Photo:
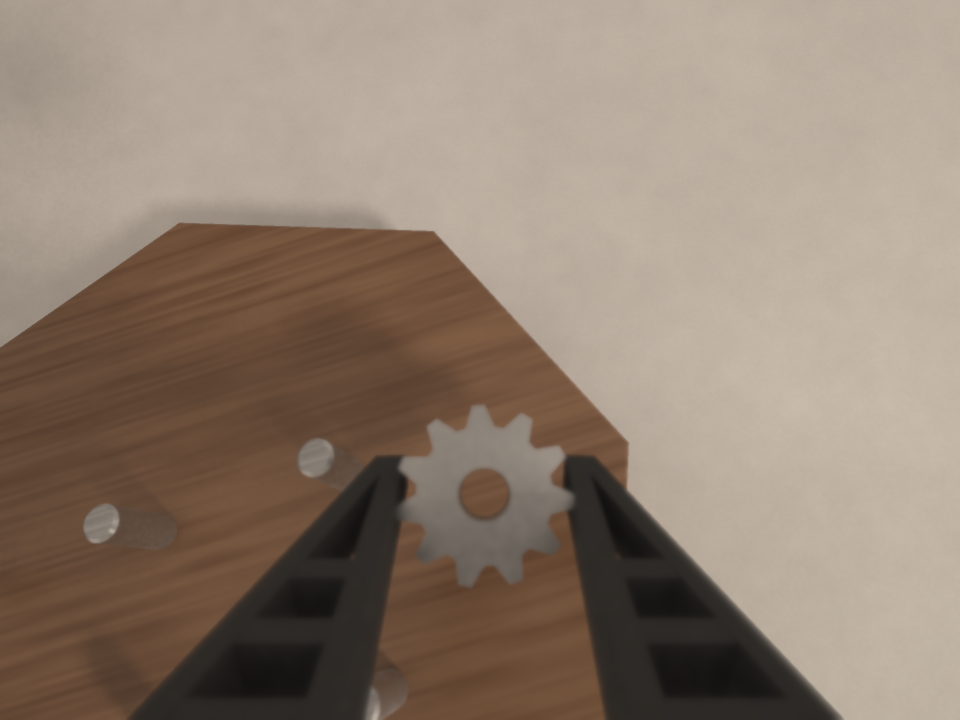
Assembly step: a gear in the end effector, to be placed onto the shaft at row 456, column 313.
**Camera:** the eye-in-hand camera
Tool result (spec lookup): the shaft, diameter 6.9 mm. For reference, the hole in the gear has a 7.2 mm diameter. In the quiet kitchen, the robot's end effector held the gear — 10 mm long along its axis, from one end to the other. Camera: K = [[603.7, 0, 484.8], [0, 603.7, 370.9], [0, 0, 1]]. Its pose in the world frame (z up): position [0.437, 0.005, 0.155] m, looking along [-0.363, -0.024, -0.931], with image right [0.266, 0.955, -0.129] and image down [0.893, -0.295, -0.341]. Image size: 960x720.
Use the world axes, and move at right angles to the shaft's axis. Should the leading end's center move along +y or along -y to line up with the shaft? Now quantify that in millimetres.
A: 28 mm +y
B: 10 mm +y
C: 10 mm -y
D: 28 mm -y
D
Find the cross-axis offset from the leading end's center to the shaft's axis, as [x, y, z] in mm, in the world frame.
[-16.1, -28.1, 0.0]
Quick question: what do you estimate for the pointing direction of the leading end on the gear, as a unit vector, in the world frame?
[-0.21, -0.07, -0.97]
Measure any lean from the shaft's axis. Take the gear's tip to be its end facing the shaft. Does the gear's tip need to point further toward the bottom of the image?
Yes
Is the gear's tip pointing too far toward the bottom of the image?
No
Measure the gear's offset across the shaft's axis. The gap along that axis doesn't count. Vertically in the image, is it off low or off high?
Low
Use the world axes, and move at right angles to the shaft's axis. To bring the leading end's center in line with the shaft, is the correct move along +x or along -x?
-x
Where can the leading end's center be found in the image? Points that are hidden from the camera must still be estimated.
(484, 491)
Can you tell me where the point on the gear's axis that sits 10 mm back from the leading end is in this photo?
(484, 494)
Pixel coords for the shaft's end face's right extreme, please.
(328, 456)
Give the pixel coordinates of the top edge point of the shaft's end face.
(315, 441)
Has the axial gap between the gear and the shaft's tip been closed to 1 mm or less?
No
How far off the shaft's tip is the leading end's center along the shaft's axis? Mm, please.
8 mm
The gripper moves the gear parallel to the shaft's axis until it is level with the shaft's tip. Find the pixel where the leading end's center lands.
(490, 499)
